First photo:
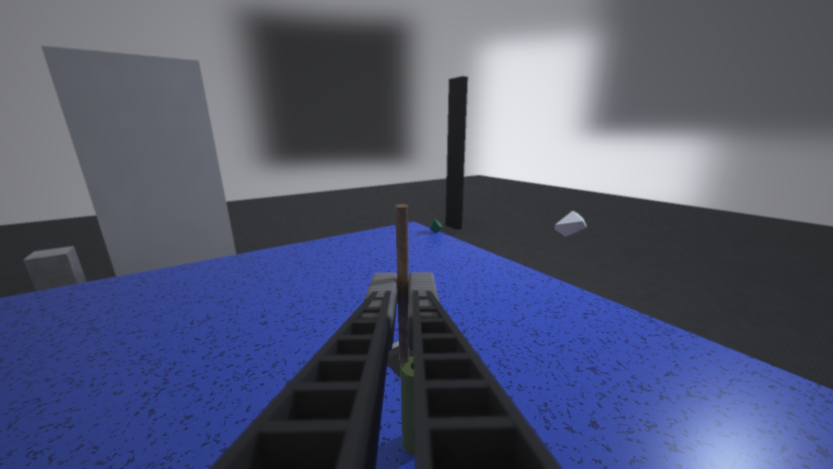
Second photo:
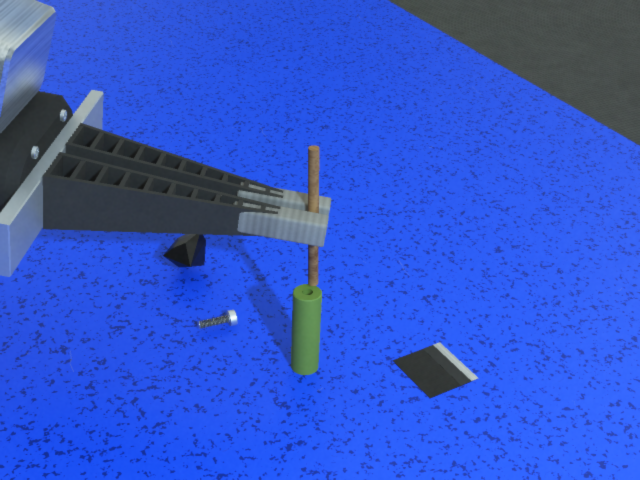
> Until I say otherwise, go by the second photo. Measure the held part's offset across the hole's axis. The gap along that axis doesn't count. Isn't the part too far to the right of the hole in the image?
Yes

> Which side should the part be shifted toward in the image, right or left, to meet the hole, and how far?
Left, 2 mm

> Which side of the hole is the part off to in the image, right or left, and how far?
Right, 2 mm

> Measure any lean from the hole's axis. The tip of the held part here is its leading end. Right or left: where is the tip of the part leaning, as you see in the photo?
right

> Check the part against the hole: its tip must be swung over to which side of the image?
Left

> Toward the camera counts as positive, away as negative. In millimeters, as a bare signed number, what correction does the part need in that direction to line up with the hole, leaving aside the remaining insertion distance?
4
